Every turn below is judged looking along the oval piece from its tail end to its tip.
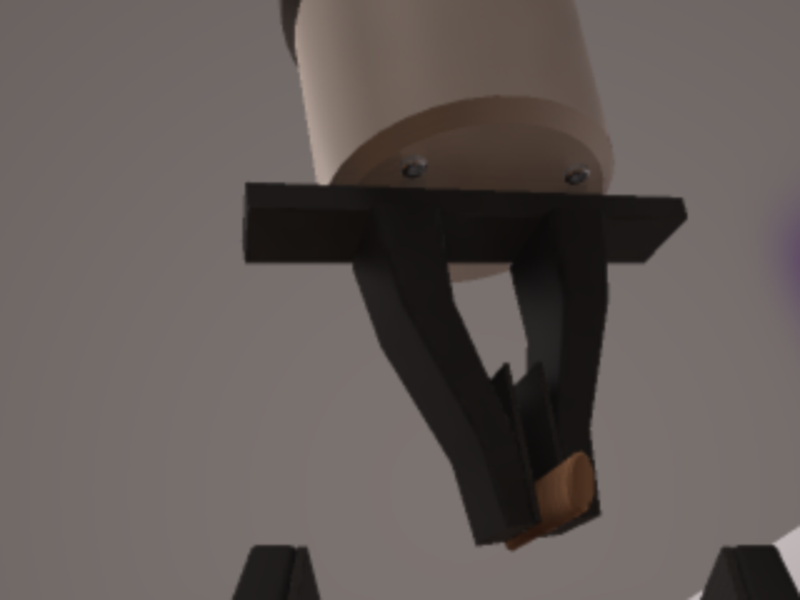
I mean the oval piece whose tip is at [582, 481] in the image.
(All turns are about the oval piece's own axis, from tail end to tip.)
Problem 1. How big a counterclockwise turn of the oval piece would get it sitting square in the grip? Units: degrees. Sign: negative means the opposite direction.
-15
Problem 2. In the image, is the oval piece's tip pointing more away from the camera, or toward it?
toward
